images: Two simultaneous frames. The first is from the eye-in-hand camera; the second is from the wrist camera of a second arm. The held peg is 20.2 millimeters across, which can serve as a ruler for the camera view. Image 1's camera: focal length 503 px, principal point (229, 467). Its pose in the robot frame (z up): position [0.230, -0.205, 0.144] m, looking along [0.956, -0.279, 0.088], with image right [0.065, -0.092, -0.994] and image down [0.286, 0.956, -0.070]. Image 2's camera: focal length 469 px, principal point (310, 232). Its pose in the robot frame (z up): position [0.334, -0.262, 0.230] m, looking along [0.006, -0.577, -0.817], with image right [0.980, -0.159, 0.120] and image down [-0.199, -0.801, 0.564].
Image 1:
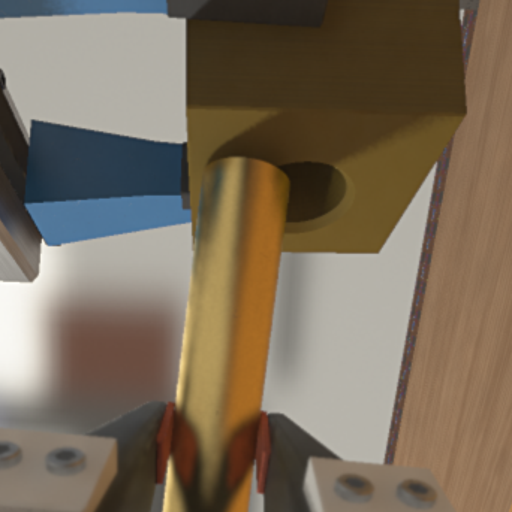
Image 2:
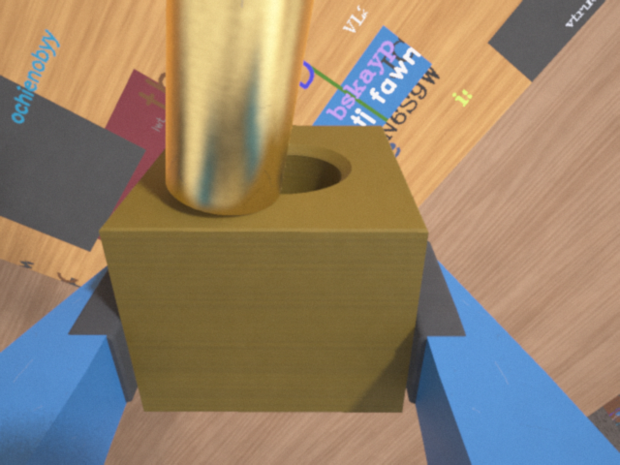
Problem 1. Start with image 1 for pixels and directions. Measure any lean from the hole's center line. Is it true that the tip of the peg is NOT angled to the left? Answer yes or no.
yes
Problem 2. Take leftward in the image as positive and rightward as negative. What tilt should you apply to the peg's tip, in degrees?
9°
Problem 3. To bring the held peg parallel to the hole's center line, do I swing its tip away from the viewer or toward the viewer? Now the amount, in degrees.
Away, 9°
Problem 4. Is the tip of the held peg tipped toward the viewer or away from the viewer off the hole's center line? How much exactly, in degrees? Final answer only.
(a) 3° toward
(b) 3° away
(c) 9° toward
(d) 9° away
c
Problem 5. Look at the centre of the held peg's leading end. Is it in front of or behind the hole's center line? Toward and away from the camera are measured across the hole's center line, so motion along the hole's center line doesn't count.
In front
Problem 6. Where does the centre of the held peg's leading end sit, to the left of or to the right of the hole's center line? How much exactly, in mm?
Left, 12 mm
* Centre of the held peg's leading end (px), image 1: (246, 182)
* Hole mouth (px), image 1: (297, 201)
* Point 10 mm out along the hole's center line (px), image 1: (298, 239)
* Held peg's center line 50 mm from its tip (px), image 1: (219, 399)
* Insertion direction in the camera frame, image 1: [-0.01, -0.99, 0.12]
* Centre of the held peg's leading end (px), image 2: (224, 181)
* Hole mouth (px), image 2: (283, 165)
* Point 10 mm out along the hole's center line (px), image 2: (282, 117)
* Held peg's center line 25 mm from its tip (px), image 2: (237, 36)
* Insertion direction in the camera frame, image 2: [0.00, 0.87, 0.49]
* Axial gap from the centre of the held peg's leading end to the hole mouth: 2 mm
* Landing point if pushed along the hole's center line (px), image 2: (225, 193)
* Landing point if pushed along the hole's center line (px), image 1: (245, 173)
